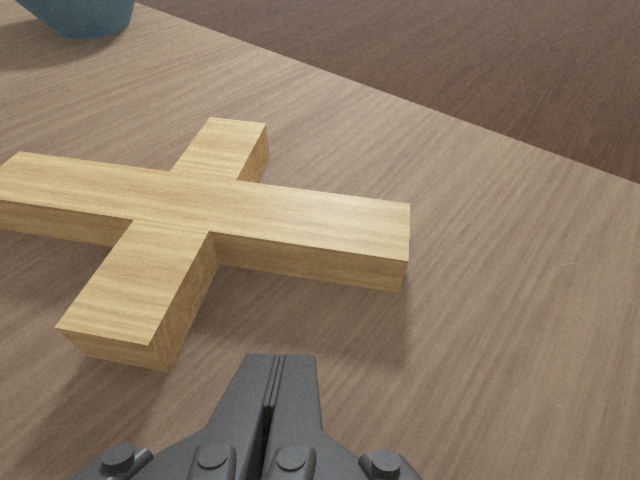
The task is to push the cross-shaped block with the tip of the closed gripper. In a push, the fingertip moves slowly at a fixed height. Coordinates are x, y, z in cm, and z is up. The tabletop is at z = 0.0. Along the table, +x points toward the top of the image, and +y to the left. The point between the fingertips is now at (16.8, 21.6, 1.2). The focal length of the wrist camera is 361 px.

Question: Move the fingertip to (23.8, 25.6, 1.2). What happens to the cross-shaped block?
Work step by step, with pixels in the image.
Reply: The push goes from (280, 387) to (193, 207).
In the image, it goes mostly up.
The center of mass is at (194, 216). Projected to the push's height, it's at (192, 212).
The push's line passes through the center of mass.
Pushing up, through the center of mass, slides it with almost no turn.
Answer: It slides along with almost no turn.

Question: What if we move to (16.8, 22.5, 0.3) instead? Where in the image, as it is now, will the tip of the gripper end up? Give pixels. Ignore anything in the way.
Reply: (248, 398)
